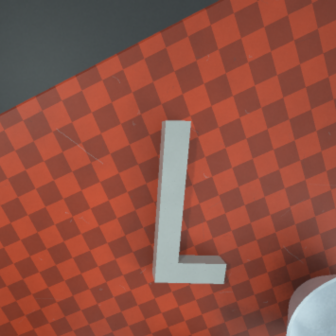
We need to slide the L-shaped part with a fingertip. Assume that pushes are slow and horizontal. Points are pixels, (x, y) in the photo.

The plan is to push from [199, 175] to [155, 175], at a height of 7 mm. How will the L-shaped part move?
It slides, and turns counterclockwise by about 25° (seen from above).

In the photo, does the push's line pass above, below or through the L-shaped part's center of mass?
Above it

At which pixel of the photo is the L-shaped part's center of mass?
[176, 221]
